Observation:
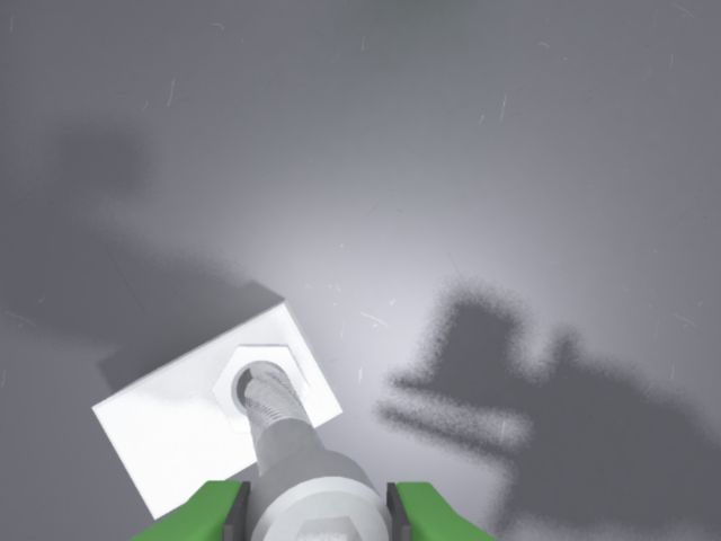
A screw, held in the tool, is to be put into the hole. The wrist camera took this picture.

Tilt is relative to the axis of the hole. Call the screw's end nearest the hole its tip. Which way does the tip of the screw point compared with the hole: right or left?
Left

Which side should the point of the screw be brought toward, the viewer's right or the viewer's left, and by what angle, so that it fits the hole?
The viewer's right, 8.7°

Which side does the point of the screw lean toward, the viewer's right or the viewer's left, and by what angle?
The viewer's left, 8.7°

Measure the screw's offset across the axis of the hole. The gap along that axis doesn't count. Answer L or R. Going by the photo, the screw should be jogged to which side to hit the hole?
L

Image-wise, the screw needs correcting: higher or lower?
Higher

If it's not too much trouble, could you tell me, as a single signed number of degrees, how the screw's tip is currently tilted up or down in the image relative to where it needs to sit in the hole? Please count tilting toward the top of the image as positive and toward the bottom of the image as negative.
+5.6°
